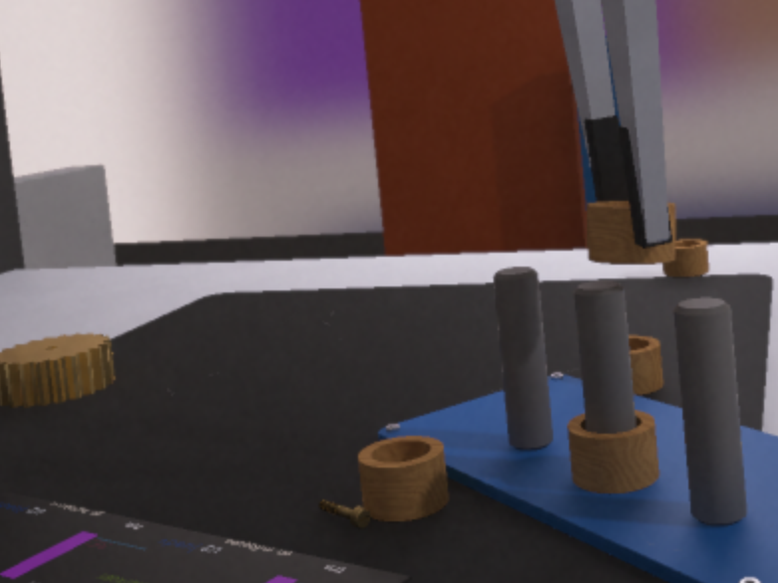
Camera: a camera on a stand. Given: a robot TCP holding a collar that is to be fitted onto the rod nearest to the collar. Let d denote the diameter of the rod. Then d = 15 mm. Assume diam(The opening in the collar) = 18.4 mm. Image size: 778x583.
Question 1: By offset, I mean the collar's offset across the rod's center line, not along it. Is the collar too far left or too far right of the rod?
right
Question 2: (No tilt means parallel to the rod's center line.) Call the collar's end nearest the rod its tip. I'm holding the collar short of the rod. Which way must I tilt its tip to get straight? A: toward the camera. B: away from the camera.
B
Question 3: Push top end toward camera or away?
toward
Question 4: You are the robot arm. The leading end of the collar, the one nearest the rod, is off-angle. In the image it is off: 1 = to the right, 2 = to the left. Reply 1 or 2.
2
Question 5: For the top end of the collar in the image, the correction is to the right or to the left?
left
